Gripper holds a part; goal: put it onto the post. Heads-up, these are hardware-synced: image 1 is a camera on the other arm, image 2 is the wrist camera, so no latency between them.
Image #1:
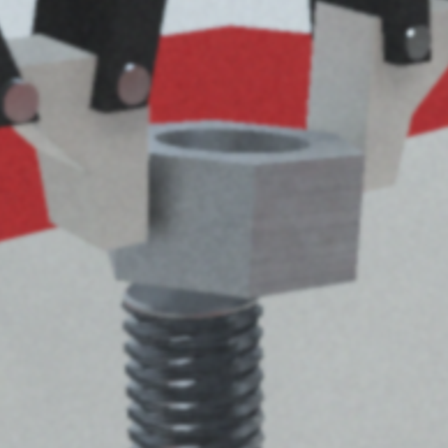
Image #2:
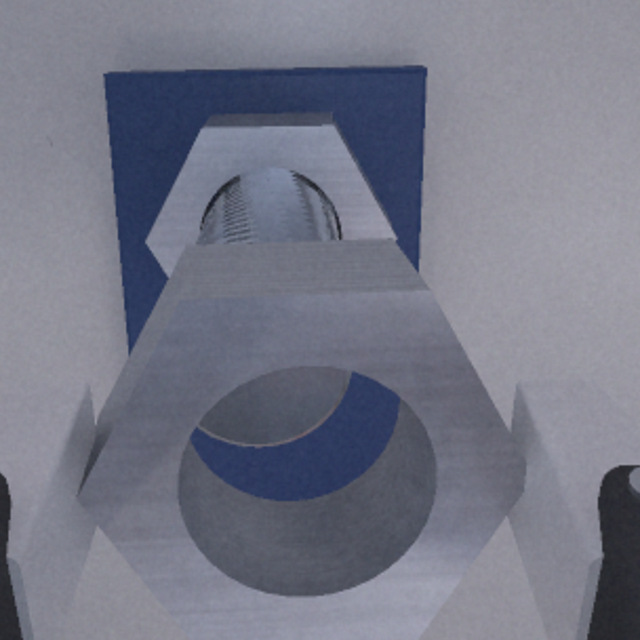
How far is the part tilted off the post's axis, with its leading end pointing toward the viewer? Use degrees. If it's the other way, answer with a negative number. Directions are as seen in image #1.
3
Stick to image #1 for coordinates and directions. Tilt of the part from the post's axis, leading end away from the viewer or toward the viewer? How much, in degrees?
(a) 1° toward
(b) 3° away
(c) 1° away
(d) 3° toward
d
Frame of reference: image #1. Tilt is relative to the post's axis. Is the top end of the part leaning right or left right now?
Right
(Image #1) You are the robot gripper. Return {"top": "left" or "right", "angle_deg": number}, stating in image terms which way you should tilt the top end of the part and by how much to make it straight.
{"top": "left", "angle_deg": 4}
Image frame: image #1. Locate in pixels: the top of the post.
(191, 288)
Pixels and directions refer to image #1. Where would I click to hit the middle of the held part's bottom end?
(226, 264)
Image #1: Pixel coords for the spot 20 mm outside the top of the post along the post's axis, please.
(187, 144)
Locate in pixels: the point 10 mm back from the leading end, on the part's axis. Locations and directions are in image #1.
(229, 192)
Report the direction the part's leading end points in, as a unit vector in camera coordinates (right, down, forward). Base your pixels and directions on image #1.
[-0.04, 0.96, 0.29]
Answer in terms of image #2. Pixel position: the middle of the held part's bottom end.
(292, 405)
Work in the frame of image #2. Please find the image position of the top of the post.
(255, 361)
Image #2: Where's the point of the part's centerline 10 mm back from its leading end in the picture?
(300, 450)
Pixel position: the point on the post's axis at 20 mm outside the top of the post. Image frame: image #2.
(244, 448)
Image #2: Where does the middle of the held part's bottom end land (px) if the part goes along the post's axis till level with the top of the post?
(292, 392)
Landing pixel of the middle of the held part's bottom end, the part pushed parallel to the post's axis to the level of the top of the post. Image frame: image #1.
(227, 288)
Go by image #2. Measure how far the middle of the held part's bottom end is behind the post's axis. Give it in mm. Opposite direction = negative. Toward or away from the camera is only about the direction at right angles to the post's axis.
3.0
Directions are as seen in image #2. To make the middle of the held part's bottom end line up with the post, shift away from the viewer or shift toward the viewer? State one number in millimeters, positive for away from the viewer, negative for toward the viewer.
-3.0
